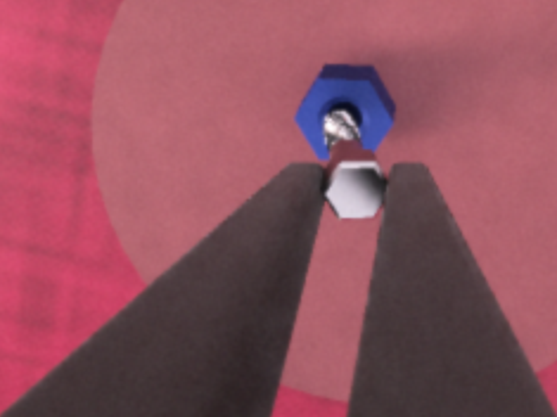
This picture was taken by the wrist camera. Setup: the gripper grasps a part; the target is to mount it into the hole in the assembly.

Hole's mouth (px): (343, 121)
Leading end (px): (339, 125)
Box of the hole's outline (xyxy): [325, 103, 361, 137]
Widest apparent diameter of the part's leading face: 32 px
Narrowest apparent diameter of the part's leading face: 30 px
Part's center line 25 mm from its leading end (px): (354, 181)
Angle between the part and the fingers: 12°
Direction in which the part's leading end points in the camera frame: [-0.20, -0.36, 0.91]
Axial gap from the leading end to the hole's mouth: 4.9 mm
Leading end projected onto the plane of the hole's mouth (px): (342, 116)
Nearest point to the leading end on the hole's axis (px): (340, 130)
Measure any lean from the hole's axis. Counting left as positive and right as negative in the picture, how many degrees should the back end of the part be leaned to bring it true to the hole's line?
11°
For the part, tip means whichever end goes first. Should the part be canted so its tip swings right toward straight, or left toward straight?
Right
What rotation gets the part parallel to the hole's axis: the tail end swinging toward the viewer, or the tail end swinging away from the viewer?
Away
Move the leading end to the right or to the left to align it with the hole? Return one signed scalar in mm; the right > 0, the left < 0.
0.5
